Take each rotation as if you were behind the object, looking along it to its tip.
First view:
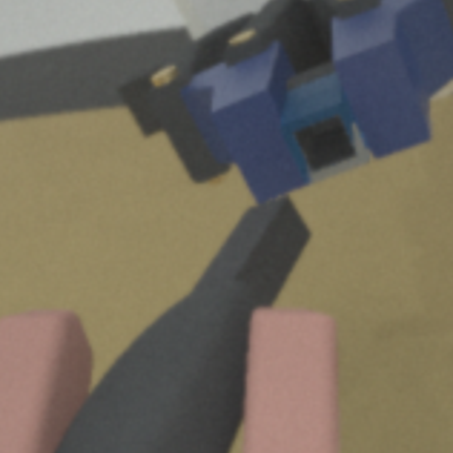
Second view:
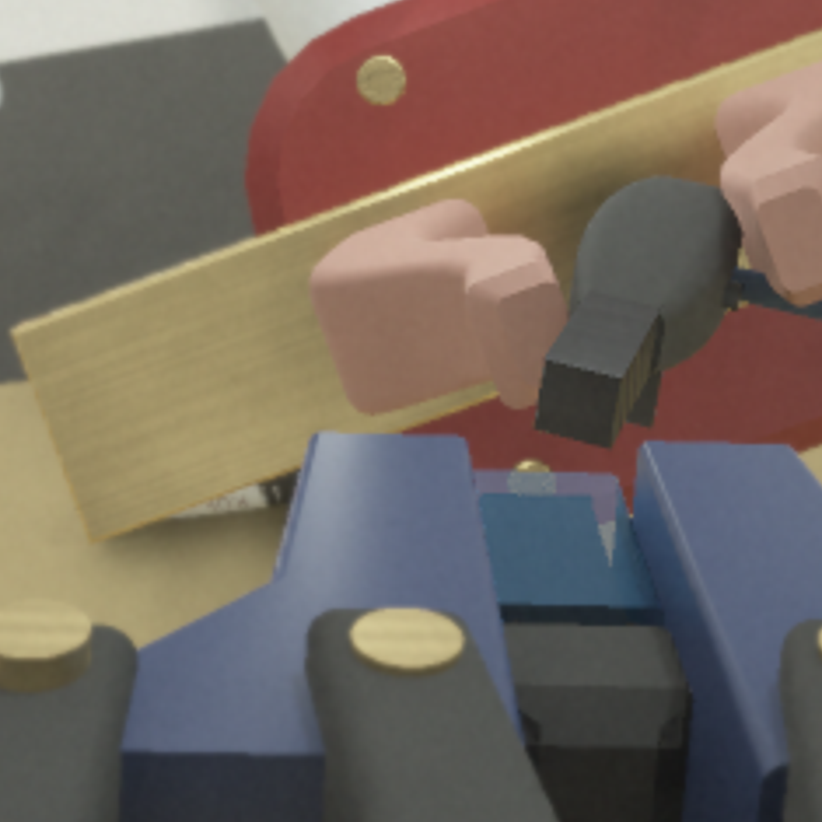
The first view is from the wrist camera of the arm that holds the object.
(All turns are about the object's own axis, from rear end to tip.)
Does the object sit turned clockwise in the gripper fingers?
No

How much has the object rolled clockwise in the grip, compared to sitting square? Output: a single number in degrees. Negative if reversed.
-29.6
